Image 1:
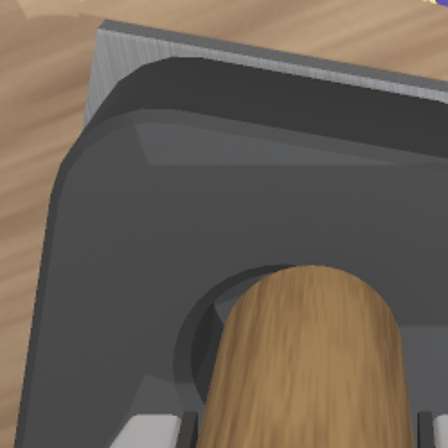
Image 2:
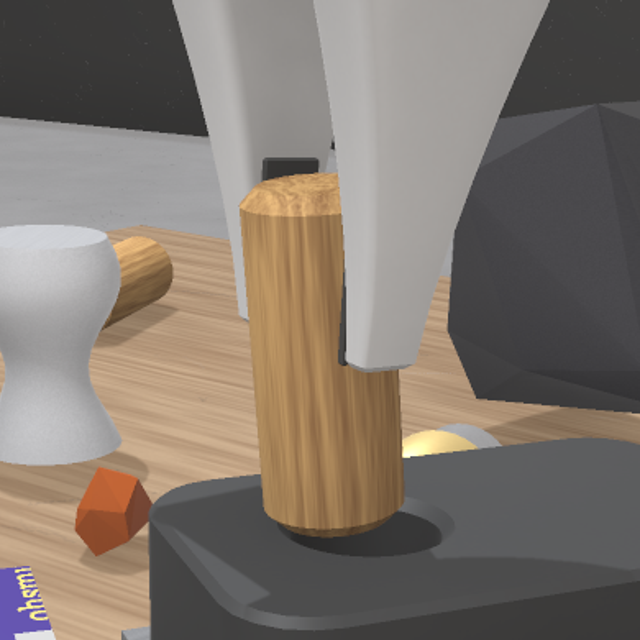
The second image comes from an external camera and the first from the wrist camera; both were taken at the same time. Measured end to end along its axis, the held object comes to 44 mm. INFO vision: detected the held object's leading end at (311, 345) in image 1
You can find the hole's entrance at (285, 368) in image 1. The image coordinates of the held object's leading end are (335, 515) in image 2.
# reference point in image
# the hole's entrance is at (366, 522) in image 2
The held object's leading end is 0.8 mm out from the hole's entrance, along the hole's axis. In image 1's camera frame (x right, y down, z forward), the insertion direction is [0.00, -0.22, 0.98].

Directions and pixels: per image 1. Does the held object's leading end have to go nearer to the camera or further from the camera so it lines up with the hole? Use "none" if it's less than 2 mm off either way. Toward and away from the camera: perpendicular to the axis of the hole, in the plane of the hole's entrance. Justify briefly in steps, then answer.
Image 1: tip at (311, 345), hole at (285, 368)
Image 2: tip at (335, 515), hole at (366, 522)
Let g be the gap along the axis, d the offset away from image 1's camera, and s the offset to the right in image 1
s ≈ 2.5 mm
In image 1 it looks -2.6 mm out along the axis: 0.47 g + 0.88 d - 0.02 s = -2.6
In image 2 it looks 0.9 mm out along the axis: 0.93 g + 0.17 d + 0.32 s = 0.9
Solving: g = 0.7 mm, d = -3.3 mm
Final answer: further
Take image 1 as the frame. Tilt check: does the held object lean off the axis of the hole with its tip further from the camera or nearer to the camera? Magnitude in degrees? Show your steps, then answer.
If it were straight, the held object would be seen about 27° from end-on
It's seen about 22° from end-on
Its tail end leans 27 - 22 = 5° nearer to the camera, so its tip points further from the camera
Final answer: further, 5°
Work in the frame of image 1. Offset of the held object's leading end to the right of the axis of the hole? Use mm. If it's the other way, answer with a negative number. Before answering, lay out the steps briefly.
Tip at (311, 345), hole at (285, 368)
Gap along the axis ≈ 0.8 mm
Pushed straight in, it lands at (311, 341)
Its miss has a component of 24.0 px to the right
Scale that way ≈ 9.55 px/mm
Offset = 24.0 / 9.55 = 2.5 mm
Final answer: +2.5
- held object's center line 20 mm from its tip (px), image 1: (307, 432)
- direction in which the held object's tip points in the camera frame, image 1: [-0.02, -0.14, 0.99]
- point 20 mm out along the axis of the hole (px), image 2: (370, 377)
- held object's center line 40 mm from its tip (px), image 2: (315, 216)
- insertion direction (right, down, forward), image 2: [-0.03, 0.95, 0.31]
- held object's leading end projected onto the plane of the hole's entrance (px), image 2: (335, 520)
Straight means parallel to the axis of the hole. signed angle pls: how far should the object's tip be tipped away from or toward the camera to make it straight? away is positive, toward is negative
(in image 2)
-2°
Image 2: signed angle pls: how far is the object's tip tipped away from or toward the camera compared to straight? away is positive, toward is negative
+2°
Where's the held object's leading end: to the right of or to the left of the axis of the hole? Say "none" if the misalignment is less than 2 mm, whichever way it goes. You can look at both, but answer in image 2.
left
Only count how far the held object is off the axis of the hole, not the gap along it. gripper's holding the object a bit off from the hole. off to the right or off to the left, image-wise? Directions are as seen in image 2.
to the left
